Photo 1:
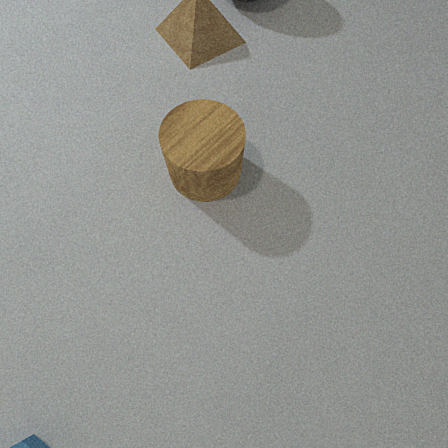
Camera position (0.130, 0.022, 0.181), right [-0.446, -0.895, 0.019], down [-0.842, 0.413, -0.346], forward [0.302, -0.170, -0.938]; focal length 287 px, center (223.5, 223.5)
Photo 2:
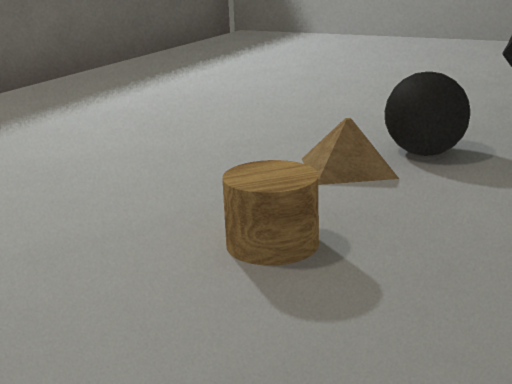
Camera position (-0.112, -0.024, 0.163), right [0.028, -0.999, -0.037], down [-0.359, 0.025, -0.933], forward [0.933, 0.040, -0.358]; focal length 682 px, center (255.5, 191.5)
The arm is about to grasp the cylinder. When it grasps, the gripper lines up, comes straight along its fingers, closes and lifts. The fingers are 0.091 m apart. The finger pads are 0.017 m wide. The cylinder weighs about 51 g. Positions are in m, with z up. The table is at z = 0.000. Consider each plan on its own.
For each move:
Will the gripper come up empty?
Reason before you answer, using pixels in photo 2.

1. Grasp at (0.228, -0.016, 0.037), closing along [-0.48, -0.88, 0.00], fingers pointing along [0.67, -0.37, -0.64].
Open fingertips: (196, 173) and (345, 198)
Their height above the table: 0.037 m
Way in: clear.
The fingers overlap it by 0.016 m from their tips.
Width at the pads: 0.050 m
Once gripped, the pads press on it about 5° from head-on.
Weight: about 51 g
Center of mass: (271, 210)
The pads can hold that.
Answer: No.

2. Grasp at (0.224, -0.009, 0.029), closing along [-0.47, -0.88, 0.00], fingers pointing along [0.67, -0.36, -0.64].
Open fingertips: (183, 188) and (332, 215)
Their height above the table: 0.029 m
Way in: clear.
The fingers overlap it by 0.019 m from their tips.
Width at the pads: 0.049 m
Once gripped, the pads press on it about 15° from head-on.
Weight: about 51 g
Center of mass: (271, 210)
The pads can hold that.
Answer: No.

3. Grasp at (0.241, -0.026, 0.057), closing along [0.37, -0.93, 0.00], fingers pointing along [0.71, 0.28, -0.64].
Open fingertips: (203, 152) and (360, 130)
Their height above the table: 0.057 m
Way in: clear.
Between the pads: nothing. They close 0.012 m to the side of it.
Answer: Yes.

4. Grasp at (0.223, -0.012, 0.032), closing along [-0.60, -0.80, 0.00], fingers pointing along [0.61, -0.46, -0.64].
Open fingertips: (196, 181) and (333, 215)
Their height above the table: 0.032 m
Way in: clear.
The fingers overlap it by 0.018 m from their tips.
Width at the pads: 0.049 m
Once gripped, the pads press on it about 15° from head-on.
Weight: about 51 g
Center of mass: (271, 210)
The pads can hold that.
Answer: No.

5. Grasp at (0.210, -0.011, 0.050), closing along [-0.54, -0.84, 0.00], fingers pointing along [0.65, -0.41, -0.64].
Open fingertips: (185, 159) and (336, 187)
Their height above the table: 0.050 m
Way in: clear.
Between the pads: nothing. They close 0.005 m short of it.
Answer: Yes.

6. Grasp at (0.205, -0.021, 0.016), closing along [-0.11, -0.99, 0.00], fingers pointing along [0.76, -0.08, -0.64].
Open fingertips: (190, 237) and (367, 241)
Their height above the table: 0.016 m
Way in: clear.
The fingers overlap it by 0.006 m from their tips.
They only catch its edge, so the first finger pushes it aside.
Answer: Yes.

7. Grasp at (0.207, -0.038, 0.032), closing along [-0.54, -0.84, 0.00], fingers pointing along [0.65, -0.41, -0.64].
Open fingertips: (237, 192) and (395, 225)
Their height above the table: 0.032 m
Way in: a finger hits the cylinder at (224, 182).
Answer: Yes.

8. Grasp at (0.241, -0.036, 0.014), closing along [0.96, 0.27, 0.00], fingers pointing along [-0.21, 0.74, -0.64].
Open fingertips: (281, 186) and (332, 247)
Their height above the table: 0.014 m
Way in: clear.
The fingers overlap it by 0.014 m from their tips.
They meet a corner or a slope.
That's too steep for friction to hold.
Answer: Yes.
